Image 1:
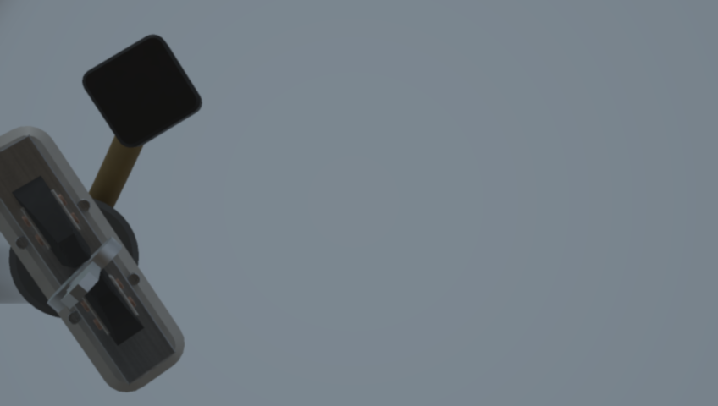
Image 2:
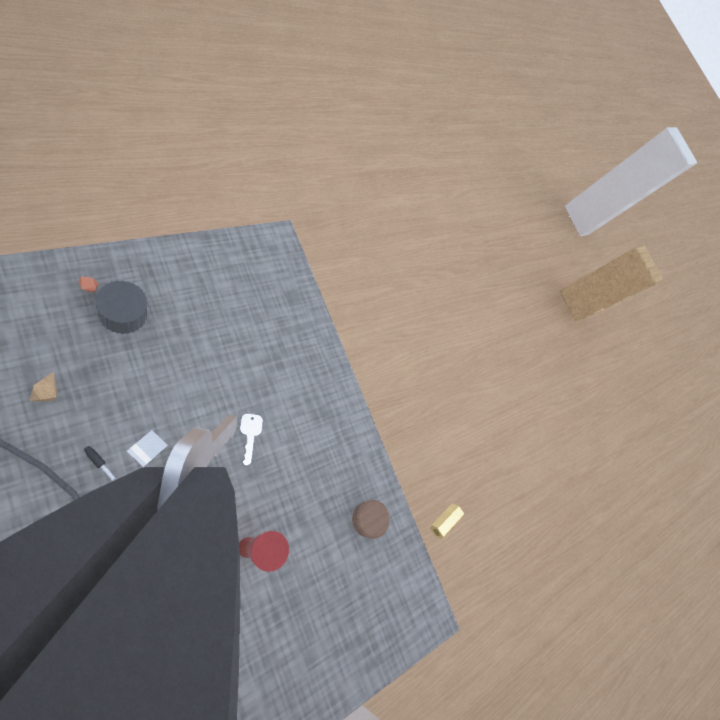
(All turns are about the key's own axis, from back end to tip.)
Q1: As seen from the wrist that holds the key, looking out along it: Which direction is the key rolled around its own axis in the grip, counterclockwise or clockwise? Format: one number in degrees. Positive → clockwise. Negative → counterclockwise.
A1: 14
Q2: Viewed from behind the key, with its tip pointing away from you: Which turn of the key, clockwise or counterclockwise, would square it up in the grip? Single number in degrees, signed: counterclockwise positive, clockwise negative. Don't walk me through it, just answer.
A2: 14
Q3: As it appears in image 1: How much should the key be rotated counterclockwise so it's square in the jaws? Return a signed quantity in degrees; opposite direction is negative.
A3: -14
